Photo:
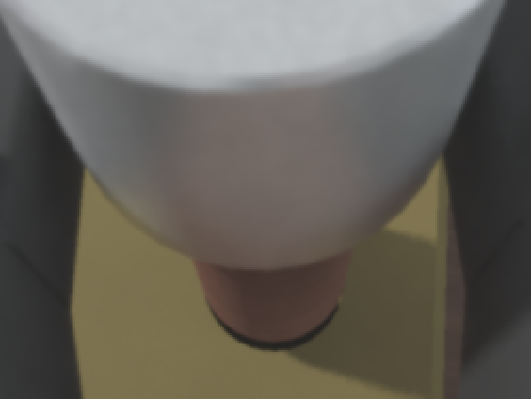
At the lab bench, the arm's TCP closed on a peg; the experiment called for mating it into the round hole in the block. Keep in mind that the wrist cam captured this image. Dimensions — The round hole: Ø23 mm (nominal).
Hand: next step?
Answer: It's lined up and straight, so guide it straight in.
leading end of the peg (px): (273, 259)
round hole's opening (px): (273, 271)
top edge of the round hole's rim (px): (274, 199)
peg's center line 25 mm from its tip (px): (270, 210)

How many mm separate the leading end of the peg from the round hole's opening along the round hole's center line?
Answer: Can't tell exactly from nearly end-on: probably 3 to 20 mm. A look from the side would help.
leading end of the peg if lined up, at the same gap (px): (273, 258)
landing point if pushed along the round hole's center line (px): (273, 272)
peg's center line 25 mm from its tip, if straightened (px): (271, 210)
